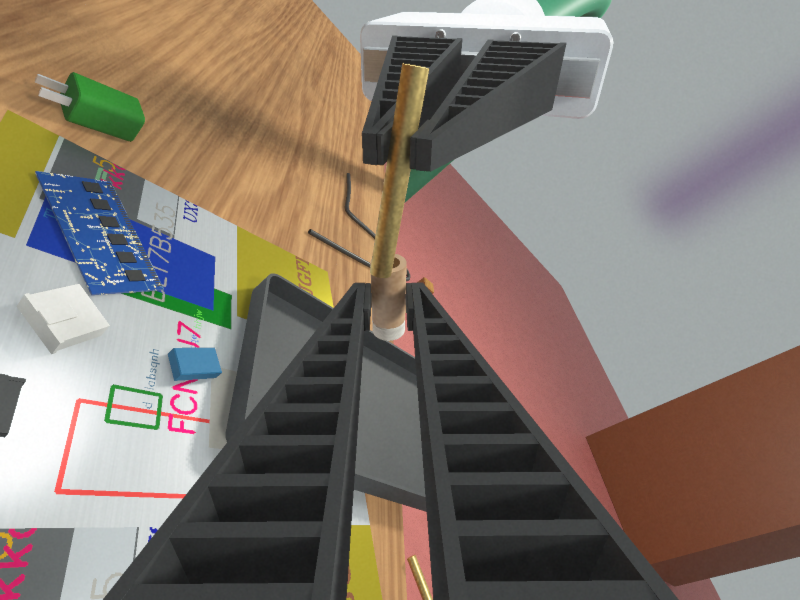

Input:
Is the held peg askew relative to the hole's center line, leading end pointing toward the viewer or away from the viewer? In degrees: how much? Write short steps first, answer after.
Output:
If it were straight, the held peg would be seen about 56° from end-on
It's seen about 64° from end-on
Its tail end leans 64 - 56 = 8° away from the viewer, so its leading end points toward the viewer
So: 8° toward

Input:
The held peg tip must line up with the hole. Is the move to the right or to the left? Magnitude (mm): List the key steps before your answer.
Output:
Leading end at (380, 273), hole at (388, 262)
Gap along the axis ≈ 0.9 mm
Pushed straight in, it lands at (380, 275)
Its miss has a component of 7.9 px to the left
Scale that way ≈ 3.03 px/mm
Offset = 7.9 / 3.03 = 2.6 mm
So: 2.6 mm right

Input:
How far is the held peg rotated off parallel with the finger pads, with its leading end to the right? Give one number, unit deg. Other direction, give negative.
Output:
-6

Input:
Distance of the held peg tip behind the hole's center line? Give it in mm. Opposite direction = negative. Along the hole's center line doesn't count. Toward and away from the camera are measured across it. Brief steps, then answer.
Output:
Leading end at (380, 273), hole at (388, 262)
Gap along the axis ≈ 0.9 mm
Pushed straight in, it lands at (380, 275)
Its miss has a component of 12.9 px toward the viewer
Scale that way ≈ 1.67 px/mm
Offset = 12.9 / 1.67 = 7.7 mm
So: -7.7

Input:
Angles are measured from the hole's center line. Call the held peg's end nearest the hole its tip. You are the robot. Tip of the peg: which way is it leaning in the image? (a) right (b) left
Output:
b

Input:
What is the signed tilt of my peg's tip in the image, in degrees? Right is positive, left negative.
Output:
-10°
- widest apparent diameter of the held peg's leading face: 22 px
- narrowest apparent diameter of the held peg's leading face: 9 px
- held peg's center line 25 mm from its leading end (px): (393, 197)
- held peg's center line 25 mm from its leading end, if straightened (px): (379, 200)
